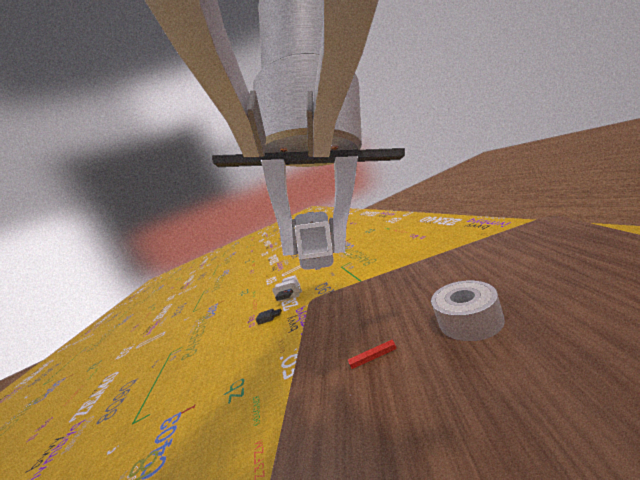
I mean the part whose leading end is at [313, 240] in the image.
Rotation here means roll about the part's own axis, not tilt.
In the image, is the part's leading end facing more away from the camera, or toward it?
Toward

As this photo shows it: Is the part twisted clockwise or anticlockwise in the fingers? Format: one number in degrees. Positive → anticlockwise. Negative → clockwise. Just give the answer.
5

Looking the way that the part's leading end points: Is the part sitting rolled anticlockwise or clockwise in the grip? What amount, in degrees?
Clockwise, 5 deg

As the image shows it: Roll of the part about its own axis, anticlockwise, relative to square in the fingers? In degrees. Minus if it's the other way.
5
